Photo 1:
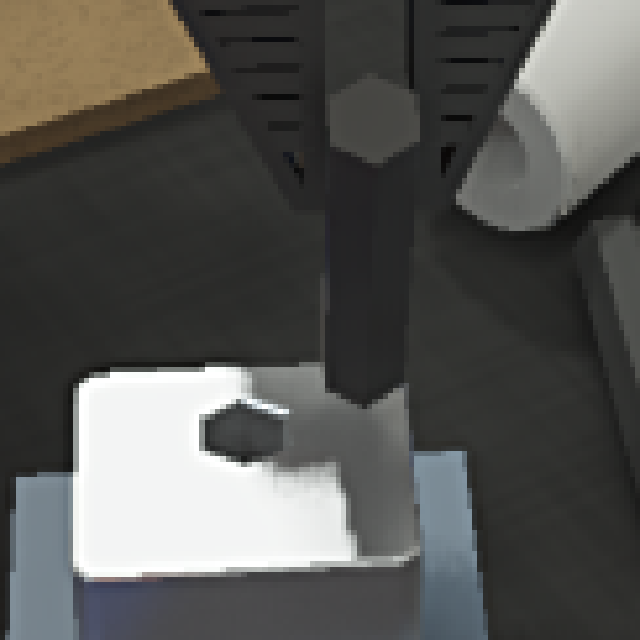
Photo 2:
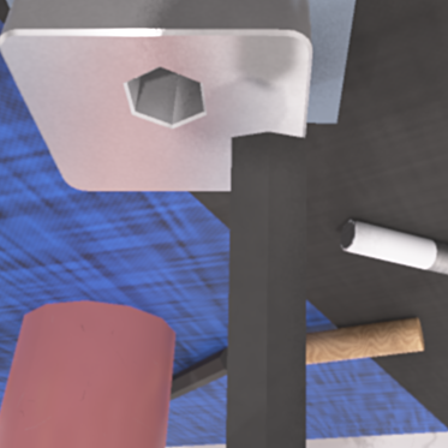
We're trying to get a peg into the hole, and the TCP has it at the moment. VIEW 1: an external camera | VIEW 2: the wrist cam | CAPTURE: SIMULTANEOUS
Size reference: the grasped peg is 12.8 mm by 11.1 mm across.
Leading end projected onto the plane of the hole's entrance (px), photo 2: (268, 95)
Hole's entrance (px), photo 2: (166, 99)
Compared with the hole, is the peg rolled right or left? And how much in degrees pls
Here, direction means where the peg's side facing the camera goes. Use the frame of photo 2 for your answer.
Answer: 0 degrees
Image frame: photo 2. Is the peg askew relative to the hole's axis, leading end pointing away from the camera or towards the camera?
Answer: Towards
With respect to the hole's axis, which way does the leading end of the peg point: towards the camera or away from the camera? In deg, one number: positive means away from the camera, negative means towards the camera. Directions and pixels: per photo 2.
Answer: -24
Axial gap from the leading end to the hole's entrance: 0.0099 m
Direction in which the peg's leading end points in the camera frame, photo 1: [-0.07, 0.60, 0.80]
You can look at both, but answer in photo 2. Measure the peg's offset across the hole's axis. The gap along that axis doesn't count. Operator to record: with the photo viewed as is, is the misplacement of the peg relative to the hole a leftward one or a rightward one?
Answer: Rightward
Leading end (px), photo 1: (362, 366)
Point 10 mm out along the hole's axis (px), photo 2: (160, 146)
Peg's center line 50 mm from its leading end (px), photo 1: (370, 199)
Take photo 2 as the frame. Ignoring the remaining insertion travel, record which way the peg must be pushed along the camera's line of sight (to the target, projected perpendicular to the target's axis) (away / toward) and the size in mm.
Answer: Away, 2.9 mm
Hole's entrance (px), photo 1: (244, 431)
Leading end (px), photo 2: (268, 142)
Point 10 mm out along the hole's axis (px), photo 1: (242, 377)
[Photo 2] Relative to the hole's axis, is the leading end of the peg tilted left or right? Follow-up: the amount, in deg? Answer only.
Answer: Left, 2 degrees
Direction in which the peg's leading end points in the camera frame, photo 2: [0.01, -0.99, 0.16]
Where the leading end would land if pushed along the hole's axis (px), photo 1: (363, 420)
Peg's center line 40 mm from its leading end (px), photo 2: (266, 413)
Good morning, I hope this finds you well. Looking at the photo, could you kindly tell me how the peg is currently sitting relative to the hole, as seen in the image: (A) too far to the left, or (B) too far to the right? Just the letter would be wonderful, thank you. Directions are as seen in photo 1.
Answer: B
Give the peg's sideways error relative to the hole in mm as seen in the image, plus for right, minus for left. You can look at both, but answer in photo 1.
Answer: +16.9 mm
